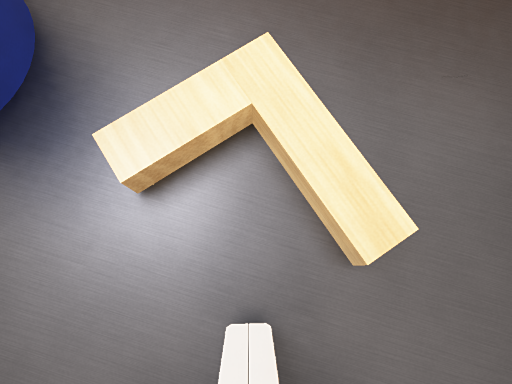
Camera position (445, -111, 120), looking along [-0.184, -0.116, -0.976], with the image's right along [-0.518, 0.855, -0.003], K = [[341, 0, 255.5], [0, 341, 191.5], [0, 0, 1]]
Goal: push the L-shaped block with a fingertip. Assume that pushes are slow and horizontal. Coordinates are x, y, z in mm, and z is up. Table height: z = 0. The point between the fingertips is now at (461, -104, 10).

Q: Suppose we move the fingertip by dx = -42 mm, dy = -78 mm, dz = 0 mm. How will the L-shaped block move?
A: It slides, and turns clockwise by about 30° (seen from above).

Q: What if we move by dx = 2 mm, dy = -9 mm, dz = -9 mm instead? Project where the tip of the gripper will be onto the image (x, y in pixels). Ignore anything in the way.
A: (223, 314)

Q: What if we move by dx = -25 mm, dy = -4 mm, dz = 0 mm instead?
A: (279, 247)

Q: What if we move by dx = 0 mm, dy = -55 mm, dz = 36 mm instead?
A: (32, 217)

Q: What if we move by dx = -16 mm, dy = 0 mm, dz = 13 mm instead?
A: (277, 282)
